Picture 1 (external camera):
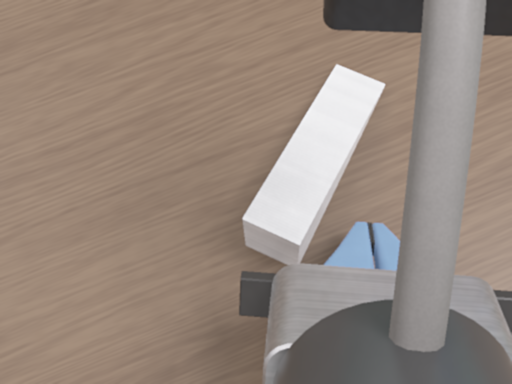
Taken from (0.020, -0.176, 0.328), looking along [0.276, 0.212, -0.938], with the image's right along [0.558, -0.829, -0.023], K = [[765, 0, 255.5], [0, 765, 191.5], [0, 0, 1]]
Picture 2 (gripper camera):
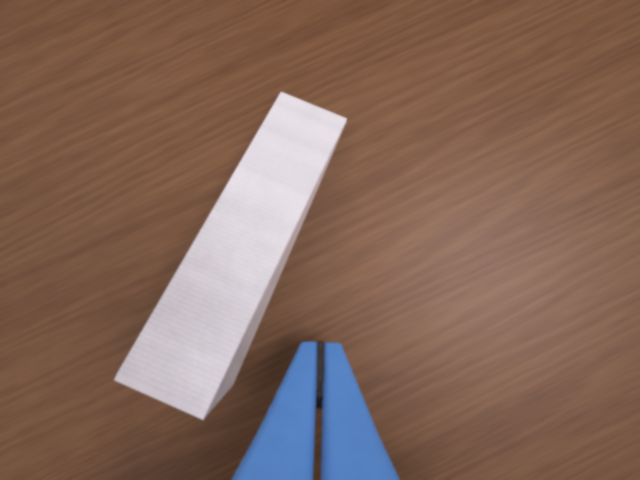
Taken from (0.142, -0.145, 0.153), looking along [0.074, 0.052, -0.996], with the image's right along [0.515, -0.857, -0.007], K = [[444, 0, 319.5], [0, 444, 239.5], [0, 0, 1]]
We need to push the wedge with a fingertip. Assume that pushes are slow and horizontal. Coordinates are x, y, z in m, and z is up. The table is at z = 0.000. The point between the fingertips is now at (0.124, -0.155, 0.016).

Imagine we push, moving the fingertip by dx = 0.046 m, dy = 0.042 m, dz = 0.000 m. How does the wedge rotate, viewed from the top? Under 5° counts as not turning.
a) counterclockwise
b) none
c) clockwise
a

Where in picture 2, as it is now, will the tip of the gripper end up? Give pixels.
(281, 150)

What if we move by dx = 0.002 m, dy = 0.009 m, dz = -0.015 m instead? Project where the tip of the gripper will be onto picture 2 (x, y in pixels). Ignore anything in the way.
(301, 320)

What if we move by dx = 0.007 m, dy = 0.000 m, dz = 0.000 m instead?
(333, 326)

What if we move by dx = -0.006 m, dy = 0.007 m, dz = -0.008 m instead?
(294, 348)

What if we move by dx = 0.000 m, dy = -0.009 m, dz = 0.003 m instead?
(346, 364)

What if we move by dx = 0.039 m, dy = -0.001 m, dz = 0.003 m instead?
(388, 237)

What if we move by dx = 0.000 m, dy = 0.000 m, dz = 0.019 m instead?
(320, 358)
